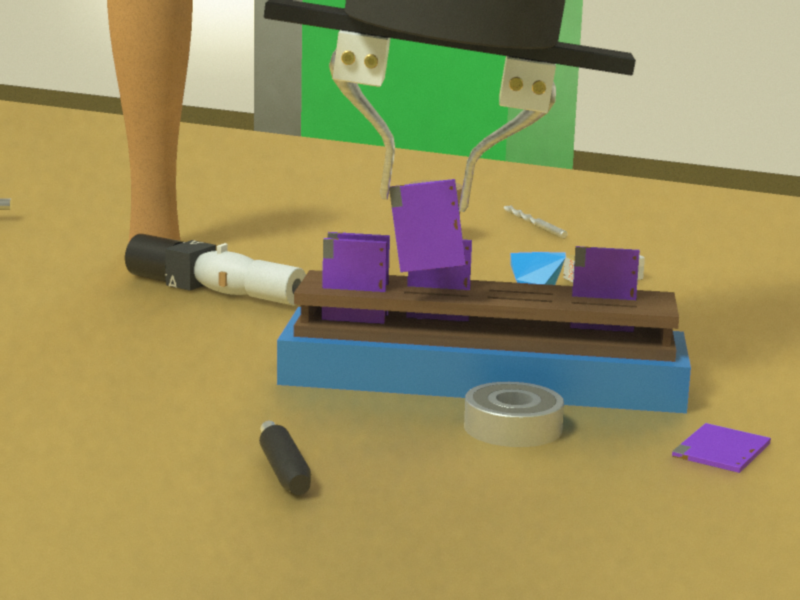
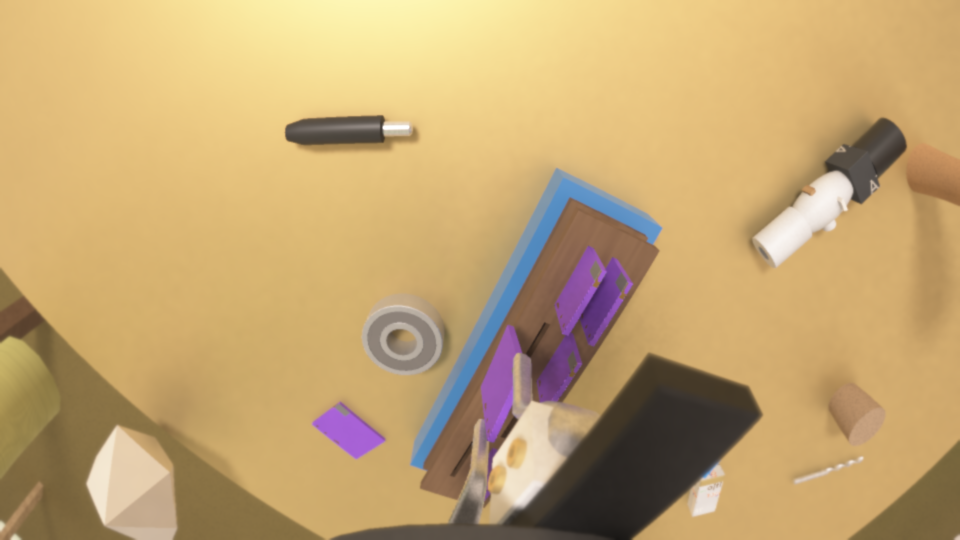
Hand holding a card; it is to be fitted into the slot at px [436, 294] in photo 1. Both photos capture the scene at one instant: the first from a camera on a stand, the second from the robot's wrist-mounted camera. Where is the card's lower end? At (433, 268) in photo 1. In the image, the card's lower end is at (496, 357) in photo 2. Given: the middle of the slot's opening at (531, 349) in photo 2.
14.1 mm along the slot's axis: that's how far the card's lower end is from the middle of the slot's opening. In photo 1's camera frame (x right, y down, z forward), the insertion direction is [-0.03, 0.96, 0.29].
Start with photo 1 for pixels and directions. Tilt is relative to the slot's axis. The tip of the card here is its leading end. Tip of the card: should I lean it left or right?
Left.

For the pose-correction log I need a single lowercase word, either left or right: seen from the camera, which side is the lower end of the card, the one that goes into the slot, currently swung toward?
right

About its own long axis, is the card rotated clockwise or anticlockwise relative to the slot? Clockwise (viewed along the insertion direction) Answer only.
anticlockwise

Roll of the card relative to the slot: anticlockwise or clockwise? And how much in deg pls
3 degrees anticlockwise

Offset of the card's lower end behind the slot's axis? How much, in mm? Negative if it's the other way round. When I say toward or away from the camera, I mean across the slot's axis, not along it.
-14.2
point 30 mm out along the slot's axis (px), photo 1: (439, 217)
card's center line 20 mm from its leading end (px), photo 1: (426, 215)
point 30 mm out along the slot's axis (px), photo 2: (539, 402)
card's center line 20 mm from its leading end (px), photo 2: (502, 386)
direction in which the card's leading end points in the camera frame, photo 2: [-0.05, -0.25, 0.97]
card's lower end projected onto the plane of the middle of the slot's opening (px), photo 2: (496, 335)
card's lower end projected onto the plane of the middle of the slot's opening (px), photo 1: (431, 305)
